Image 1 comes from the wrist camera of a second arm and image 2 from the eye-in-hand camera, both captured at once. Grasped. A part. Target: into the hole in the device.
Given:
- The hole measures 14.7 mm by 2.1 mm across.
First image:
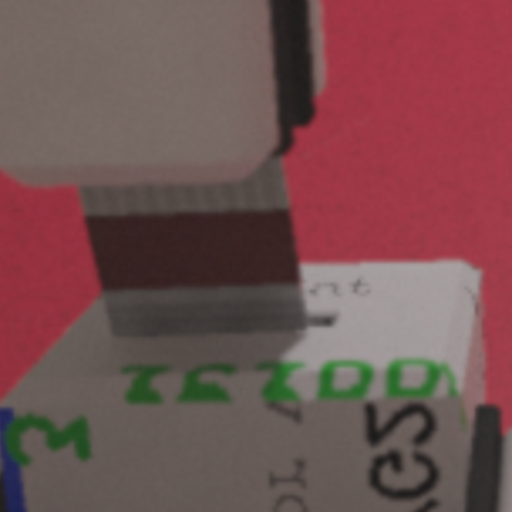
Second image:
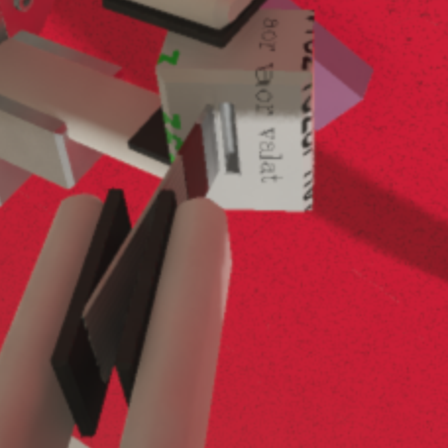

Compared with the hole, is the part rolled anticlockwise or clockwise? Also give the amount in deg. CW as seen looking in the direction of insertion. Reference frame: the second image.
0°
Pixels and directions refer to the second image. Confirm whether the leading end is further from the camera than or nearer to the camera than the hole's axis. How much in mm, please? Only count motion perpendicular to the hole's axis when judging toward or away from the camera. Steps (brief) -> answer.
The second image: leading end at (213, 138), hole at (229, 140)
The first image: leading end at (211, 329), hole at (232, 321)
Let g be the gap along the axis, d the offset away from the second image's camera, and s the offset to the right in the second image
s ≈ -2.4 mm
In the second image it looks 0.0 mm out along the axis: 0.74 g + 0.68 d + 0.01 s = 0.0
In the first image it looks -0.4 mm out along the axis: 0.92 g - 0.18 d + 0.34 s = -0.4
Solving: g = 0.4 mm, d = -0.4 mm
Answer: 0.4 mm nearer
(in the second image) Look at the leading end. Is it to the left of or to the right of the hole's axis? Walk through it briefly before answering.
Leading end at (213, 138), hole at (229, 140)
Gap along the axis ≈ 0.4 mm
Pushed straight in, it lands at (213, 136)
Its miss has a component of 16.1 px to the left
Scale that way ≈ 6.72 px/mm
Offset = 16.1 / 6.72 = 2.4 mm
Answer: Left
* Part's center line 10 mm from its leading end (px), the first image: (187, 210)
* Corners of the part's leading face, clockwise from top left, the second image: (206, 103), (212, 105), (219, 170), (213, 168)
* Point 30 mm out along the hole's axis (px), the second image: (194, 335)
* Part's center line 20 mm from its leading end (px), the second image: (150, 249)
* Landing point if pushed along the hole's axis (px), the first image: (212, 334)
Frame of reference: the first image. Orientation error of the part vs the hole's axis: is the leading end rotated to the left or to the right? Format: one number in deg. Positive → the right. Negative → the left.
+5
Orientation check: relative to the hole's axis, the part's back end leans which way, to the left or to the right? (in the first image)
Left
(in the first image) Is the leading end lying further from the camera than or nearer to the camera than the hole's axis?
Nearer
